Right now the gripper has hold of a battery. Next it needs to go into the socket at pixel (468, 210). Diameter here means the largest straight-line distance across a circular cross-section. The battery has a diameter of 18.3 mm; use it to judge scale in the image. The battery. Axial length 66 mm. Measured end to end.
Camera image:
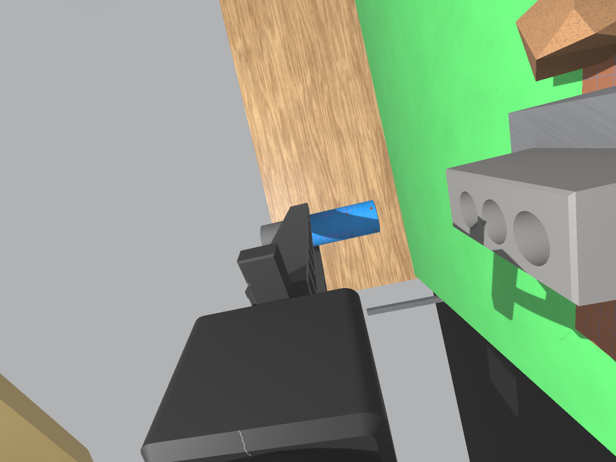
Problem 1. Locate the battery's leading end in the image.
(376, 215)

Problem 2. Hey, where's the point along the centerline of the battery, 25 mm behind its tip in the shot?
(332, 225)

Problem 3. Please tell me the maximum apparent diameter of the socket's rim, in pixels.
39

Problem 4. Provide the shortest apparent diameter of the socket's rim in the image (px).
16

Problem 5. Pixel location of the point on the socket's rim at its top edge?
(463, 191)

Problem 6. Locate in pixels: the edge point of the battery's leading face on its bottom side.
(380, 231)

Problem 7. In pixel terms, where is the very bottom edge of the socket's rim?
(472, 229)

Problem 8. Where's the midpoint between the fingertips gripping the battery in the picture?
(304, 224)

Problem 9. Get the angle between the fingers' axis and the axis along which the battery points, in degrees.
90

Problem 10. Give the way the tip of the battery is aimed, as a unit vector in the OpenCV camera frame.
[0.97, -0.22, -0.13]

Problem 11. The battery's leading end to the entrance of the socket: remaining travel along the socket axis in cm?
4.27 cm

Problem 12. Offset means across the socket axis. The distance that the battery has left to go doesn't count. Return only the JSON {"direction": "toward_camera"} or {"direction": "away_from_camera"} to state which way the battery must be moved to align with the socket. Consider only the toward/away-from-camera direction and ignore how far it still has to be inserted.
{"direction": "toward_camera"}

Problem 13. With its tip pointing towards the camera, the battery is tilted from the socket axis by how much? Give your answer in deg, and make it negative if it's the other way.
0
